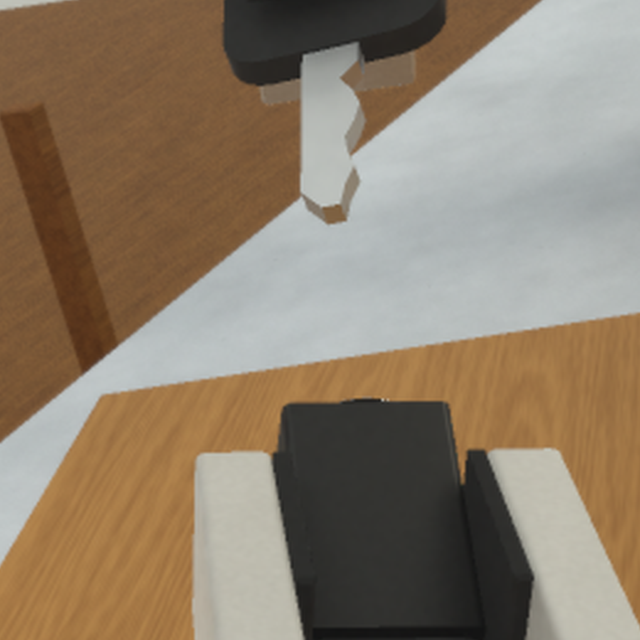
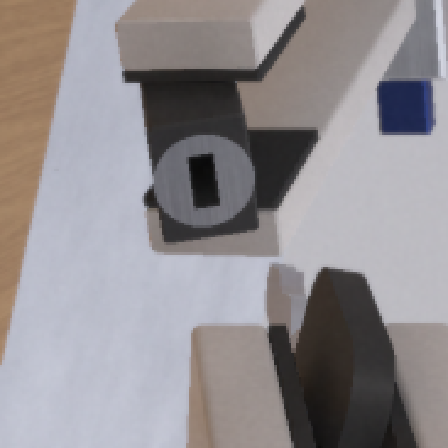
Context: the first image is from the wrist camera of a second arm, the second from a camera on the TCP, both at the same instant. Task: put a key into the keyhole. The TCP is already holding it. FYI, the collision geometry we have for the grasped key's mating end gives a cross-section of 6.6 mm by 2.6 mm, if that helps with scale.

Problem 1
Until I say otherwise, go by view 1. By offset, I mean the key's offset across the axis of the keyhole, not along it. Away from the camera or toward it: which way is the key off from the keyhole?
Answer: toward
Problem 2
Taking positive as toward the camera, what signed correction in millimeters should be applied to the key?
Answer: -7 mm
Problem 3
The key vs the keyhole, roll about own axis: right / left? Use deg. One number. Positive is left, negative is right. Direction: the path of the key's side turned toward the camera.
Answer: 20
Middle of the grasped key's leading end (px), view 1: (334, 214)
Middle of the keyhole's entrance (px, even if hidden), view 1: (359, 439)
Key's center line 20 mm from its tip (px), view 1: (333, 87)
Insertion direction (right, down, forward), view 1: [0.01, 0.80, -0.60]
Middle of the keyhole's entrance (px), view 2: (203, 181)
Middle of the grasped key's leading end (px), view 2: (280, 272)
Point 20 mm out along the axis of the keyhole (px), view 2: (217, 254)
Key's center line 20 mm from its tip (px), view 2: (301, 348)
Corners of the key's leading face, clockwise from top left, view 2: (270, 262), (293, 266), (289, 282), (266, 278)
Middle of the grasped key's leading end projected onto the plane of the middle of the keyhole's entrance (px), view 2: (257, 179)
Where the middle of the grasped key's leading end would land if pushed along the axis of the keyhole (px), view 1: (357, 396)
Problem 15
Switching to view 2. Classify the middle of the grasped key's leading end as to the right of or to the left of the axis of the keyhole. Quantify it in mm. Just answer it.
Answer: 6 mm right
